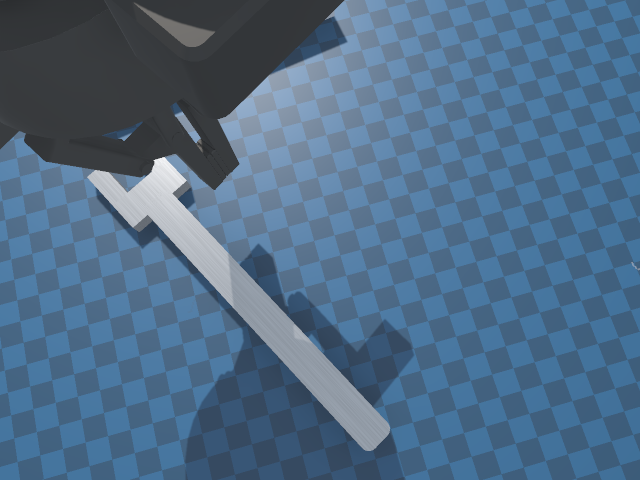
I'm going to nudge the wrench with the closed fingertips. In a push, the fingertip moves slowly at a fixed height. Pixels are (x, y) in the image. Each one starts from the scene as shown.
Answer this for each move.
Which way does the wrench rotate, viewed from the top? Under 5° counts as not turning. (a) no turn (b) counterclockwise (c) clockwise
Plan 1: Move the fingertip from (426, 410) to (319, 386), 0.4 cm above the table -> c
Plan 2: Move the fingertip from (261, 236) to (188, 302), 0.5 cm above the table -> b
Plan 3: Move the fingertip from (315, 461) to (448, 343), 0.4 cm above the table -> b
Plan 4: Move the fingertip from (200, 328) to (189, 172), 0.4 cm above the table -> c
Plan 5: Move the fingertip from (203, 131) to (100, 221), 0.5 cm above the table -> b
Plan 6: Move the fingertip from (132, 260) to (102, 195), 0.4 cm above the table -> a
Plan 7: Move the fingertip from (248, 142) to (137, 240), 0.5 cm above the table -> b
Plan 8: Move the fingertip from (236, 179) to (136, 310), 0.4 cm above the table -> b
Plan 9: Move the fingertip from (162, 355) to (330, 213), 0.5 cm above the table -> b
